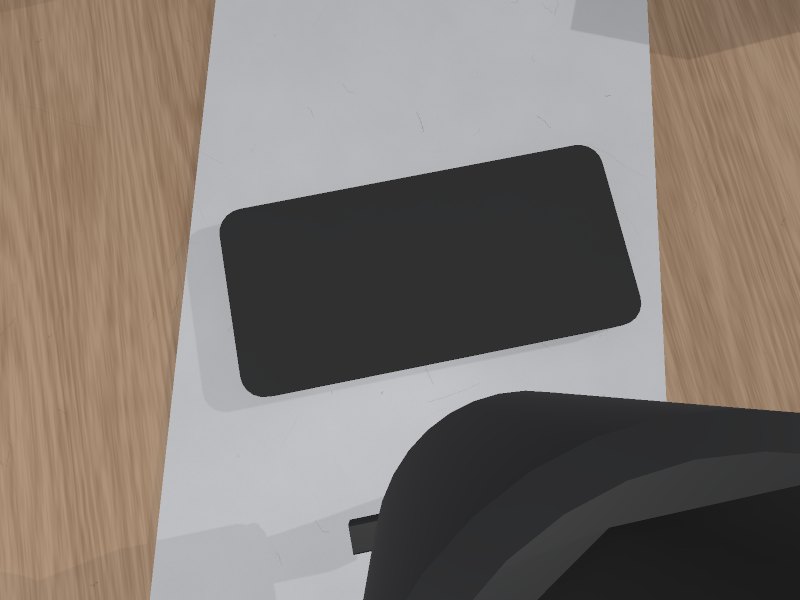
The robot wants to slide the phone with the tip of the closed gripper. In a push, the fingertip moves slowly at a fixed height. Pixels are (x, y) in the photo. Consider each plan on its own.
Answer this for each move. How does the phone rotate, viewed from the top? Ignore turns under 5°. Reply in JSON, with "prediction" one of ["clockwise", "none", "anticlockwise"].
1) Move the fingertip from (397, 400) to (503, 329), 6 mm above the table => {"prediction": "anticlockwise"}
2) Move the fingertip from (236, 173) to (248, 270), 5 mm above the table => {"prediction": "anticlockwise"}
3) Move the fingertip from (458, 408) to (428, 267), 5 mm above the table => {"prediction": "none"}
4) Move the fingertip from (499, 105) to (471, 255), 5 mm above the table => {"prediction": "clockwise"}
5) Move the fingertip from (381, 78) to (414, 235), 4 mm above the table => {"prediction": "none"}
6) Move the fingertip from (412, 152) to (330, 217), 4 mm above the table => {"prediction": "anticlockwise"}
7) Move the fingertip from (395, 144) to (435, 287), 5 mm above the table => {"prediction": "none"}
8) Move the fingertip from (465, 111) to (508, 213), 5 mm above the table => {"prediction": "clockwise"}
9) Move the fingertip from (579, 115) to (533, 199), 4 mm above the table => {"prediction": "clockwise"}
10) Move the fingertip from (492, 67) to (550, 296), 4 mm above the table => {"prediction": "clockwise"}
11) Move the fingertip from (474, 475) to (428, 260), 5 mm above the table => {"prediction": "none"}
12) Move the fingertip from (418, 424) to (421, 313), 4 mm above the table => {"prediction": "none"}
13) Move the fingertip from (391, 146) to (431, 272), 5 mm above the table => {"prediction": "none"}
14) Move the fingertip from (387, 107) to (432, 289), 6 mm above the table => {"prediction": "none"}
